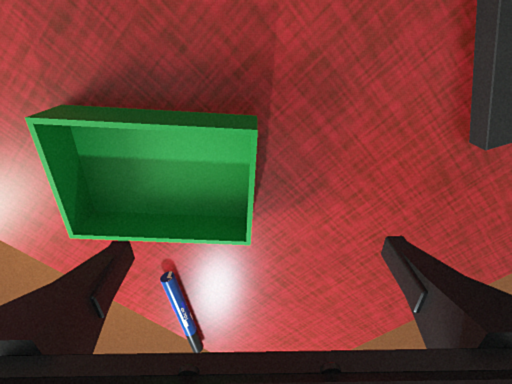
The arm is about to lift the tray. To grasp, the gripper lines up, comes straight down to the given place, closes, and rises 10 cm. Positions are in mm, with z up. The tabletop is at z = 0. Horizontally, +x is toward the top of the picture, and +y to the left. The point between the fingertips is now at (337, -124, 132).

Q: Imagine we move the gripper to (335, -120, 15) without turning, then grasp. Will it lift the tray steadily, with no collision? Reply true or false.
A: true
